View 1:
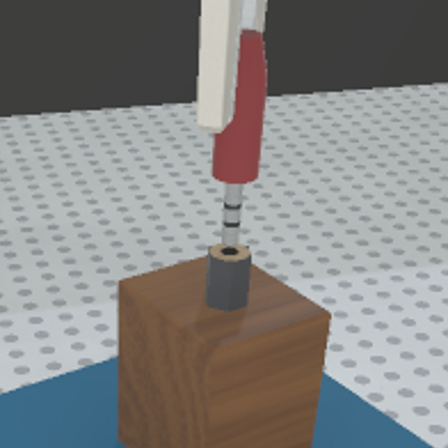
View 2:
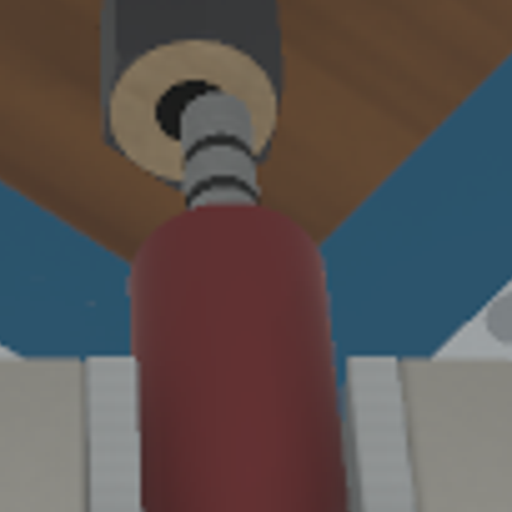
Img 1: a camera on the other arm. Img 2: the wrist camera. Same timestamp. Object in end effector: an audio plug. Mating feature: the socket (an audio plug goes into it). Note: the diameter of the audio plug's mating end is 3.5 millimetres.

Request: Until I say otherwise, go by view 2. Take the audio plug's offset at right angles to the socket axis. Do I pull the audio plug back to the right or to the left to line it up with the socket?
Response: left
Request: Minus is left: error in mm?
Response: 1.1 mm
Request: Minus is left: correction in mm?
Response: -1.1 mm
